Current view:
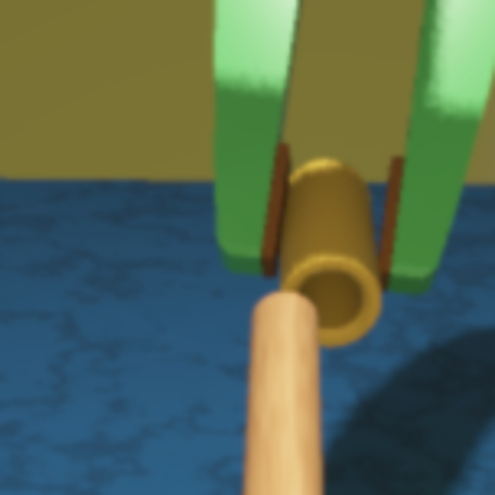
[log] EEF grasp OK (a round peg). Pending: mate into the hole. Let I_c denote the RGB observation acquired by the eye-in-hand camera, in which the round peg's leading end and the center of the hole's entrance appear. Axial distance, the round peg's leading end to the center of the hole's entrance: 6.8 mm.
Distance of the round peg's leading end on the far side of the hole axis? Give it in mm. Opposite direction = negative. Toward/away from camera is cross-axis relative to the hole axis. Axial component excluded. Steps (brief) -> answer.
Leading end at [285, 321], hole at [330, 304]
Gap along the axis ≈ 6.8 mm
Pushed straight in, it lands at [285, 298]
Its miss has a component of 7.2 px closer to the camera
Scale that way ≈ 5.58 px/mm
Offset = 7.2 / 5.58 = 1.3 mm
Final answer: -1.3
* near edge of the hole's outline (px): [330, 274]
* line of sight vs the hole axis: 31°
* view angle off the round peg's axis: 32°
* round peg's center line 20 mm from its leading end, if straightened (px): [284, 398]
